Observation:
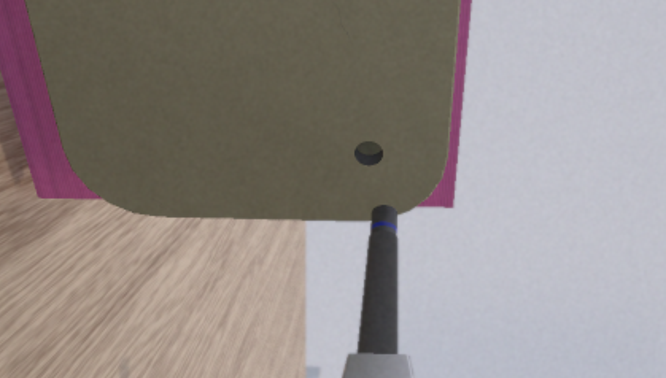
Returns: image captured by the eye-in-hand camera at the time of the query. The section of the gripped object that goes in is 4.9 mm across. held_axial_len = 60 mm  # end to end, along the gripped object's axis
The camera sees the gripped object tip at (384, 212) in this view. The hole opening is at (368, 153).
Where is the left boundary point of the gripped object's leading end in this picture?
(371, 211)
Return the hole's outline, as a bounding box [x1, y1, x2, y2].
[354, 141, 383, 165]
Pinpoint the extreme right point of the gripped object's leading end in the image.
(397, 212)
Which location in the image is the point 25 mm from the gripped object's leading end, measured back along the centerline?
(378, 332)
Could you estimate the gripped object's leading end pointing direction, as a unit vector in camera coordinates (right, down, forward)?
[0.04, -0.83, 0.55]
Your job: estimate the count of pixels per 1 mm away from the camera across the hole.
4.4
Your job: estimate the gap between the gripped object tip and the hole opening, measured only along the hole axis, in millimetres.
9 mm
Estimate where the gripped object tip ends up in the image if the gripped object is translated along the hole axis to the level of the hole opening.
(385, 183)
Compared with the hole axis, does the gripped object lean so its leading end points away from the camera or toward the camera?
Toward
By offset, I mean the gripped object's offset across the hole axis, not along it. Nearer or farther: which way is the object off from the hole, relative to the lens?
Farther
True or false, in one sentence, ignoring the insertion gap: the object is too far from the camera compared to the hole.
True, it is too far from the camera.
